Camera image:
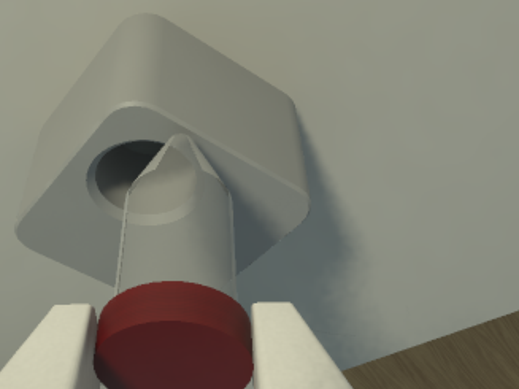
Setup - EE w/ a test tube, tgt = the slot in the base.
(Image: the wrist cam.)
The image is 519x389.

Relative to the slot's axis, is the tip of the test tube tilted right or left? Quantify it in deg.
0°

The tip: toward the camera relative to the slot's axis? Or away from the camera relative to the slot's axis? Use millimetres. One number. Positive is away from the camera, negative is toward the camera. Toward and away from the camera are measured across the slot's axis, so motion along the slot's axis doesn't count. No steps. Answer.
-16.4

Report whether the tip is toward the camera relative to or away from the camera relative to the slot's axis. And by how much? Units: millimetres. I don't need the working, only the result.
Toward, 16.4 mm

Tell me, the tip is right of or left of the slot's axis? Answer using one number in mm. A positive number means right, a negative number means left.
7.8

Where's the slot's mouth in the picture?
(145, 185)

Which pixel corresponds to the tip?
(180, 142)

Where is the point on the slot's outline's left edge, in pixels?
(94, 181)

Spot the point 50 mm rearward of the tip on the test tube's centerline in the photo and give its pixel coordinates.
(174, 327)

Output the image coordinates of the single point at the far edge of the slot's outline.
(143, 220)

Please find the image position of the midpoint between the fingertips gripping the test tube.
(174, 326)

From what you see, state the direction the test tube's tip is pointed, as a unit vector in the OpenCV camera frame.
[0.04, -0.65, 0.76]

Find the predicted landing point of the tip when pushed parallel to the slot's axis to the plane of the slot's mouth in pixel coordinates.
(181, 136)

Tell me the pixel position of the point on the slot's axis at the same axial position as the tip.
(144, 191)
